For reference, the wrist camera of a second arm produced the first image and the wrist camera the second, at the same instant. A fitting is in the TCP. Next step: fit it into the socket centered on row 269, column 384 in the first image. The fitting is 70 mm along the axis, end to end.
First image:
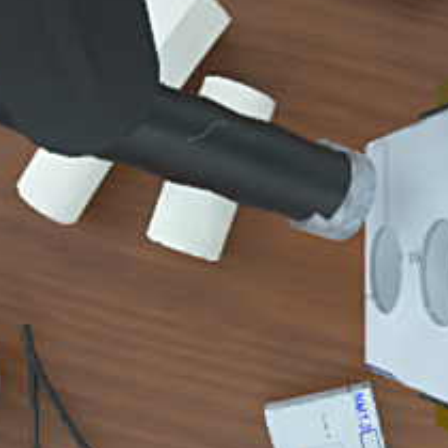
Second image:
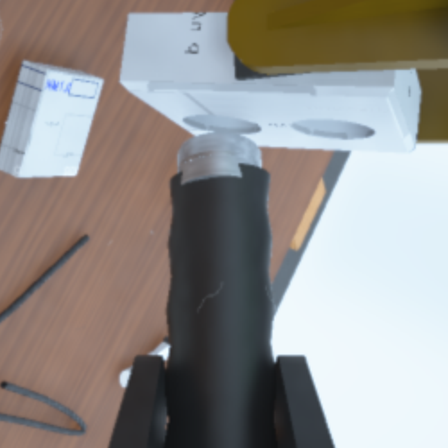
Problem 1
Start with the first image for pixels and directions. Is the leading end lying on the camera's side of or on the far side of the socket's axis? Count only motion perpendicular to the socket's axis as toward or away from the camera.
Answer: Camera's side
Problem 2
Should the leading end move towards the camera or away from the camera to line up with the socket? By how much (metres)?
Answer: 0.0048 m away
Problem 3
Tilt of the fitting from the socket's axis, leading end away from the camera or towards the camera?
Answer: Away
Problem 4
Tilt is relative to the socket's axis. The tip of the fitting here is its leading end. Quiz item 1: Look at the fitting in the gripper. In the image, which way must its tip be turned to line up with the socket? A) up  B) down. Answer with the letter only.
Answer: A
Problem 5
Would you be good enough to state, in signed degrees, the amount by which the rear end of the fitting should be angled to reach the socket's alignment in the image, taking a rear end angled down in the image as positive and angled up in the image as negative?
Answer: +15°
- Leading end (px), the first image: (351,198)
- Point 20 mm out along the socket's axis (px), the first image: (291,270)
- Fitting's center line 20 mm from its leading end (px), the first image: (261,166)
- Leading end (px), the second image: (219,151)
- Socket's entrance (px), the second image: (221,125)
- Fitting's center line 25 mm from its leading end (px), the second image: (219,261)
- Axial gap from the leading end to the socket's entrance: 0.0092 m
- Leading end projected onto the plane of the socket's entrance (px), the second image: (224,109)
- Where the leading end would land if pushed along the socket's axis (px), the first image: (394,199)
